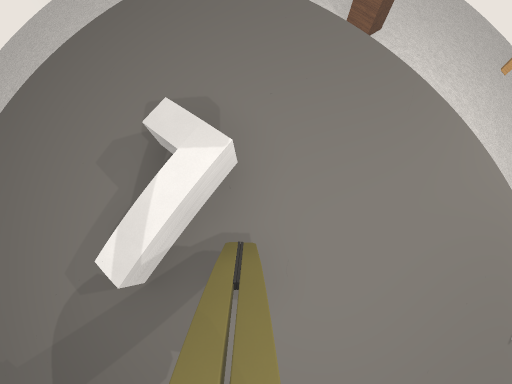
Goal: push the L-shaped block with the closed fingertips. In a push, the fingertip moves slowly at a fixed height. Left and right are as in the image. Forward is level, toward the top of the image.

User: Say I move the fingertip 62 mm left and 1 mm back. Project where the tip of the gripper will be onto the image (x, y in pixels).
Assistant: [142, 242]

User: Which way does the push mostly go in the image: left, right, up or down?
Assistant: left

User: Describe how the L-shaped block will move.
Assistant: It slides, and turns clockwise by about 20° (seen from above).
